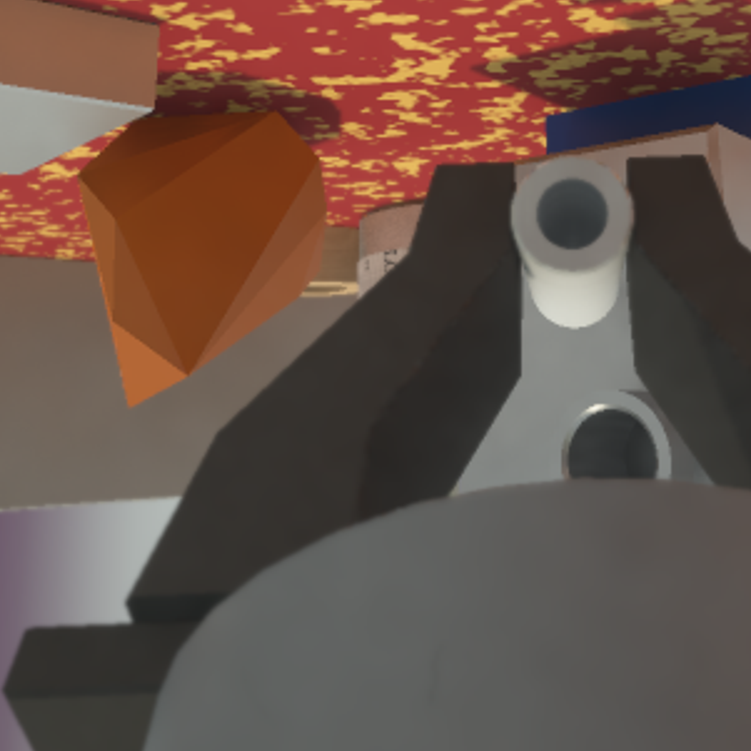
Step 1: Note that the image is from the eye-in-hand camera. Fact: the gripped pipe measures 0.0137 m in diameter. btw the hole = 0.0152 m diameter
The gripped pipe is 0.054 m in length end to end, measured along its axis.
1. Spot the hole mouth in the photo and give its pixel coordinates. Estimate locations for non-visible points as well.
[608, 461]

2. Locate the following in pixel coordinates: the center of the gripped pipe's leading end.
[574, 282]

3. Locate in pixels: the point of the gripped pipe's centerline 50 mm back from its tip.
[572, 220]

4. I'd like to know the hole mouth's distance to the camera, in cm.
19.2 cm

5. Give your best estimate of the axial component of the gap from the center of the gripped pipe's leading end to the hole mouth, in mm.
5.6 mm

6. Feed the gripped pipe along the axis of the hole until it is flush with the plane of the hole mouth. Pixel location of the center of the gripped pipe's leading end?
[592, 285]

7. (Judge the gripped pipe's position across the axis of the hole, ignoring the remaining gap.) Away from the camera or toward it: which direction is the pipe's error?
Away from the camera.

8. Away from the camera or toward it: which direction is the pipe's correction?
Toward the camera.

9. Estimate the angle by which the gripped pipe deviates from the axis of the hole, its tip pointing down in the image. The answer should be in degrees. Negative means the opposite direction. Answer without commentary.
+4

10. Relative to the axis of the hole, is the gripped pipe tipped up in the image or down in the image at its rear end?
Up

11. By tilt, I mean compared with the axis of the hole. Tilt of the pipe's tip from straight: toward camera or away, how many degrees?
Away, 30°

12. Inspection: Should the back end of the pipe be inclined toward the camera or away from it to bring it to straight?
The back end should be inclined 30° away from the camera.
